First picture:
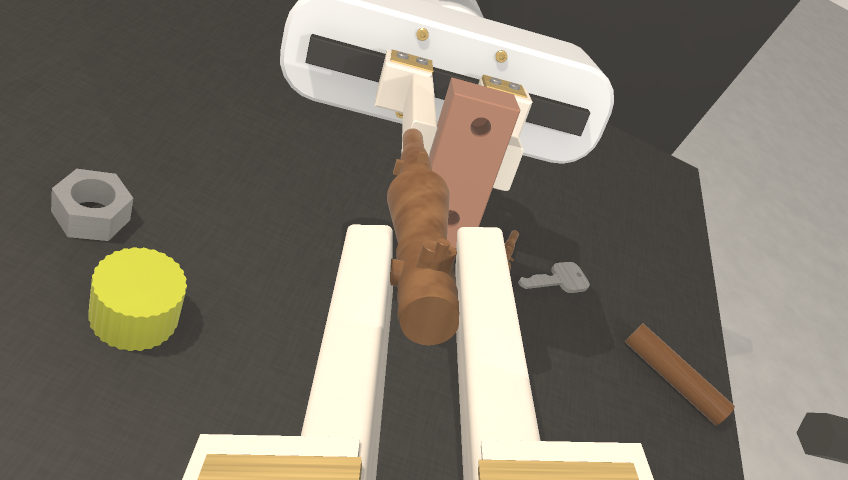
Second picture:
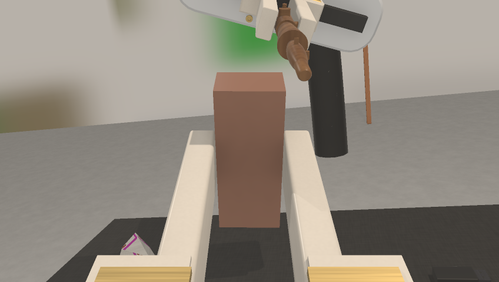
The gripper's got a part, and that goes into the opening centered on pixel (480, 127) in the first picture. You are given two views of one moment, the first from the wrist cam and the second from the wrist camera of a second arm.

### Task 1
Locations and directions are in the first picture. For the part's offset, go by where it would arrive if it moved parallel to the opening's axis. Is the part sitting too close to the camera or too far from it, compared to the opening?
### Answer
Too close
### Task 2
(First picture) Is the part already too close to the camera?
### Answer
Yes
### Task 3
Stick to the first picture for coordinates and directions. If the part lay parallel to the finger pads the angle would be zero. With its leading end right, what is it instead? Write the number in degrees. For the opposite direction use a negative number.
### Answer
-3
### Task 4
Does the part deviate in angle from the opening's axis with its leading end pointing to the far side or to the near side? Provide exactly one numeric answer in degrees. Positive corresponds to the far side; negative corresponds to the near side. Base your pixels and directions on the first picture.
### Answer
0
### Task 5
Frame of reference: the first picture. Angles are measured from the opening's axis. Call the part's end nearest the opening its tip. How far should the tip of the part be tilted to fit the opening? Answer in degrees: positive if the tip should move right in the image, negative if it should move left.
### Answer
+2°
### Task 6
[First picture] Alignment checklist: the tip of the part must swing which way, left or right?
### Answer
right
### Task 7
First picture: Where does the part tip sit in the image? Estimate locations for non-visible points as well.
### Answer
(412, 136)
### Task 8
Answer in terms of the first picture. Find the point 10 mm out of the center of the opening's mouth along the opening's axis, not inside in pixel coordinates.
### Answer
(483, 139)
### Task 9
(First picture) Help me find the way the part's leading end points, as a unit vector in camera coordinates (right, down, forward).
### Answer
[-0.05, -0.49, 0.87]
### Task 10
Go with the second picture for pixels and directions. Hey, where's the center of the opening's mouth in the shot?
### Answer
(248, 95)
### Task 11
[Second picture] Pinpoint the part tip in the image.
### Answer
(305, 75)
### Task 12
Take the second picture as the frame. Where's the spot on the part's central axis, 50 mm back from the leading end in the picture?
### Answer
(289, 37)
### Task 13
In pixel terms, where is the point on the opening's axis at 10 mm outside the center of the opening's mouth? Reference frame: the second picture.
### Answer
(248, 83)
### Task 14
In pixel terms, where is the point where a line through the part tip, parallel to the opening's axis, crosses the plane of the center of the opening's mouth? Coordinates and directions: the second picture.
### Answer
(312, 97)
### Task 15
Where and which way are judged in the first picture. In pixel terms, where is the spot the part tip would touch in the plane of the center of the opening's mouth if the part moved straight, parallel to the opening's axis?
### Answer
(412, 112)
